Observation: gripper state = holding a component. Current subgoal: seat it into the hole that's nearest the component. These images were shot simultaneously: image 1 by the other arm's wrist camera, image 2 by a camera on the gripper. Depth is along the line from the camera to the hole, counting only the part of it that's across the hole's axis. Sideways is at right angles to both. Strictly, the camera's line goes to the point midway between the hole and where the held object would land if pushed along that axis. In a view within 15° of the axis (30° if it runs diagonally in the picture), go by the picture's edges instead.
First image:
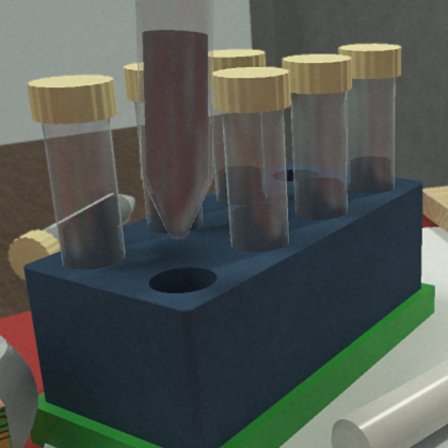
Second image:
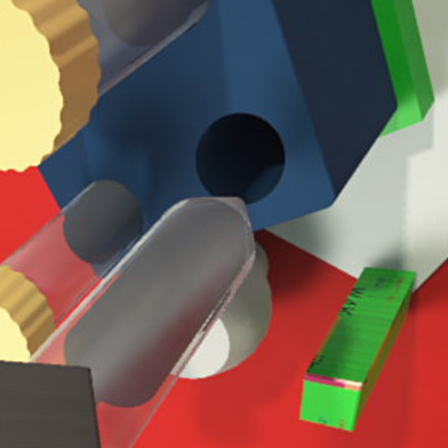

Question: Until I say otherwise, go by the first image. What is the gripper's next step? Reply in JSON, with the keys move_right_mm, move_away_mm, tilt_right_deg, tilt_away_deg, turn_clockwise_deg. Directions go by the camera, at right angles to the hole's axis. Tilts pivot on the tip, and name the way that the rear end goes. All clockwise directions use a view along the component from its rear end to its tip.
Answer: {"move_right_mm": 0.2, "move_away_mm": 6.7, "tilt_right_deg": -4, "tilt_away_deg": 2, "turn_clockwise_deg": 0}

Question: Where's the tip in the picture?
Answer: (178, 236)

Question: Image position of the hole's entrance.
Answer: (183, 279)

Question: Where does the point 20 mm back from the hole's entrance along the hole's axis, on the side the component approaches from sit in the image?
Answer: (177, 221)

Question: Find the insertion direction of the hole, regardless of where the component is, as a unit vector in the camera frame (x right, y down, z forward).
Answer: [0.01, 0.94, 0.33]

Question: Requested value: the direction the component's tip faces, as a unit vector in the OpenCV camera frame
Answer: [-0.06, 0.94, 0.35]

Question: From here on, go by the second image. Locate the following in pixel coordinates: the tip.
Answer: (234, 208)

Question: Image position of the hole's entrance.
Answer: (238, 161)

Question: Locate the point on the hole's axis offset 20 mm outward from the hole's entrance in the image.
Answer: (202, 200)

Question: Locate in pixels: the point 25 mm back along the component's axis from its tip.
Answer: (191, 262)

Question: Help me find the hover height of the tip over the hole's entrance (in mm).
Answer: 17.4

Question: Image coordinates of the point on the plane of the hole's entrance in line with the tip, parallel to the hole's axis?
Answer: (263, 173)

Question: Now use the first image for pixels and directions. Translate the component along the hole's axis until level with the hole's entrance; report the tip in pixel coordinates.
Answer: (183, 287)

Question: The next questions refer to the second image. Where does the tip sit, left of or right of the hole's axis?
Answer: Right

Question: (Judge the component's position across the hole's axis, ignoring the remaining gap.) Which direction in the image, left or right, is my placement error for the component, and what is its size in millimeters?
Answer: Right, 6.5 mm
